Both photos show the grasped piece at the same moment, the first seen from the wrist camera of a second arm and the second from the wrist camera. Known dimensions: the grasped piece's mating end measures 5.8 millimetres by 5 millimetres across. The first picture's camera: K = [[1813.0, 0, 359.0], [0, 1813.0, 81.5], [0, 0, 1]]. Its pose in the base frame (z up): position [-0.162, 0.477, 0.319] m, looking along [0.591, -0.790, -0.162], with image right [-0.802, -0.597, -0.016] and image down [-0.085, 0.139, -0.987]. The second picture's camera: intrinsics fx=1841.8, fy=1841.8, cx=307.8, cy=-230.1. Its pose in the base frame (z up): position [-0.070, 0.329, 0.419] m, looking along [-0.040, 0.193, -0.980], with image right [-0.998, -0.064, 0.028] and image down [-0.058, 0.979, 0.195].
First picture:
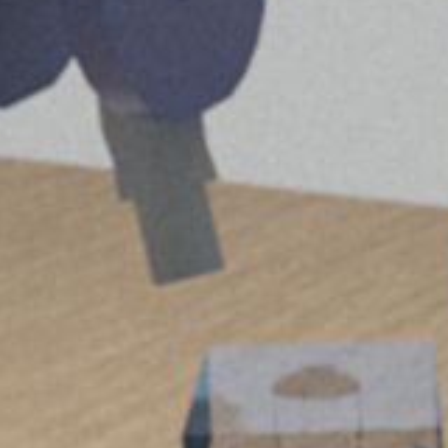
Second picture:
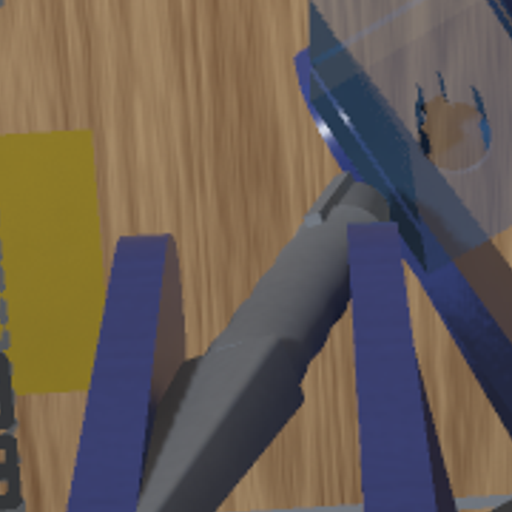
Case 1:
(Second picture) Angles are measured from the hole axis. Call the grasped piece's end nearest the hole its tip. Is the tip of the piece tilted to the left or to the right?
The tip is tilted to the right.
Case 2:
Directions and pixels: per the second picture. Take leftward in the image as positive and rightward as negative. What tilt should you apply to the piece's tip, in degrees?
15.7°
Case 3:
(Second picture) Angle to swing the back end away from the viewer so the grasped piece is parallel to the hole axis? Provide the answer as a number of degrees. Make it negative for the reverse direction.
6.4
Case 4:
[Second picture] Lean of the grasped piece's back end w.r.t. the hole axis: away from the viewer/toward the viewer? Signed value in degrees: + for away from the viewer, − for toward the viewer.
-6.4
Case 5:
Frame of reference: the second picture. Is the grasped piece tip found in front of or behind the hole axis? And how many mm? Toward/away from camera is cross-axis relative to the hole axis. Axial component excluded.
1.7 mm behind
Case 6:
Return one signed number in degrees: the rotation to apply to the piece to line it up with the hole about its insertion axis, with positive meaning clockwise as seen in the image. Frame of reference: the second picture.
-8.6
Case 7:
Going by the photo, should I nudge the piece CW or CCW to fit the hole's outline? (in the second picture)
Nudge it 8.6° CCW.
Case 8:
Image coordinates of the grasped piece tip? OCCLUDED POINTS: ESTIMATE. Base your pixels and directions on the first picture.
[189, 277]
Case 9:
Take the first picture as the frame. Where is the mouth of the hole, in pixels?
[316, 384]
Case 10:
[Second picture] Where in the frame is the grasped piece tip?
[359, 212]
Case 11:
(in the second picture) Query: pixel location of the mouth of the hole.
[455, 138]
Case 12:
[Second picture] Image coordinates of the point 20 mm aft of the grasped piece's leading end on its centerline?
[284, 321]
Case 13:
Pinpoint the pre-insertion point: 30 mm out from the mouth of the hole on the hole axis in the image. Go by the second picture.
[495, 327]
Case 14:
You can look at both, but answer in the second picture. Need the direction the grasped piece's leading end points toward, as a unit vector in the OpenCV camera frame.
[0.28, -0.14, 0.95]
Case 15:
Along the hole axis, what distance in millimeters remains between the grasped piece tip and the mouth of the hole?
7.2 mm
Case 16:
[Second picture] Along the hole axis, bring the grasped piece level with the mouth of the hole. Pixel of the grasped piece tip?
[356, 172]
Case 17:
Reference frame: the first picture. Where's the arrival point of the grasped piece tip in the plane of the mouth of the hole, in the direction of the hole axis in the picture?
[195, 379]
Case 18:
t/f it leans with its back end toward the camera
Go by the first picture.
false
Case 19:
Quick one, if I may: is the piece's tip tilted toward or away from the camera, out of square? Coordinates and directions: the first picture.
Toward
